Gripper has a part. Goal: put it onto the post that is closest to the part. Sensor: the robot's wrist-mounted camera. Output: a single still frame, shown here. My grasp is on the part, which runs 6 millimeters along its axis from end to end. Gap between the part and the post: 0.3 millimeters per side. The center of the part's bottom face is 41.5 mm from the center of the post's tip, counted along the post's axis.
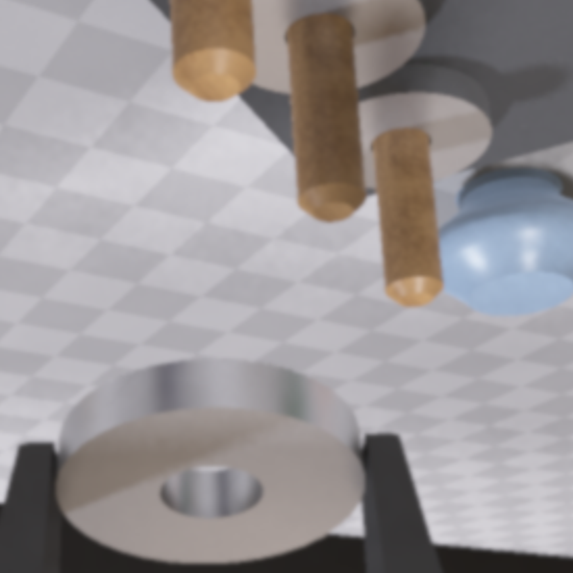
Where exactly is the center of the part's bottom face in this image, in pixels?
(210,444)
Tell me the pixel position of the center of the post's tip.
(214,88)
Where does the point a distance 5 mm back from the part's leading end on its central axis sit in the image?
(211,488)
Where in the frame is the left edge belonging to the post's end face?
(189,88)
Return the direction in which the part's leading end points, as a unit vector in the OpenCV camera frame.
[-0.05, -0.83, 0.55]
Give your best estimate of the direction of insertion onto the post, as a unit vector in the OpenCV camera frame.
[-0.05, -0.95, 0.32]
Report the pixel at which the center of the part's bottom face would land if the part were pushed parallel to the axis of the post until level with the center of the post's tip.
(198,83)
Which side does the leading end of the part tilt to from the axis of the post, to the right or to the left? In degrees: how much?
0°
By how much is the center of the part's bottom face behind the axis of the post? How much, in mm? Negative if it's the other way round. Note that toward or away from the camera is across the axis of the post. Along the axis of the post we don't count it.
-1
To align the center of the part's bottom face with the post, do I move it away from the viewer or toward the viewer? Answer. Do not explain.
away
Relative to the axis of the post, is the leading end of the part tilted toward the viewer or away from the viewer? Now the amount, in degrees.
away, 15°
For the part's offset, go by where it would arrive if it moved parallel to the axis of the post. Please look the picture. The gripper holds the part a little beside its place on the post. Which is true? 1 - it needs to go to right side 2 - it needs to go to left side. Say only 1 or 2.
1
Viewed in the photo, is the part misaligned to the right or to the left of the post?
Left
